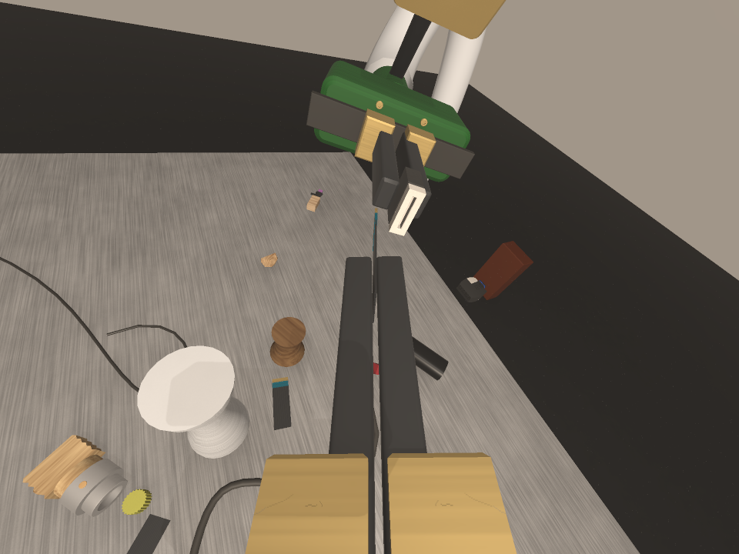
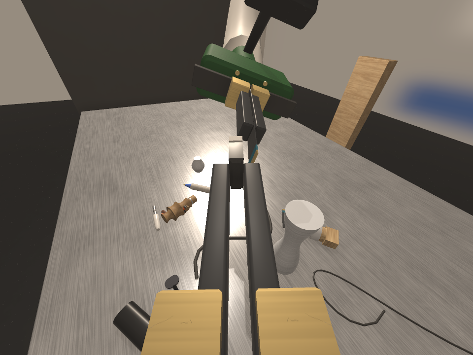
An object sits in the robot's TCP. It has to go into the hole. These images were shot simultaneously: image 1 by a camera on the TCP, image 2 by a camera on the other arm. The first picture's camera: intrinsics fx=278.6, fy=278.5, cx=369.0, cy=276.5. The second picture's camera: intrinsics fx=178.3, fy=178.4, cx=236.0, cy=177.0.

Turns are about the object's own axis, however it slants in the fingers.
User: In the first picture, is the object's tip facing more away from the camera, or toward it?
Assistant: away
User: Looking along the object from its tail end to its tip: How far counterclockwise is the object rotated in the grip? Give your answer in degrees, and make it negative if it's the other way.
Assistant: -4
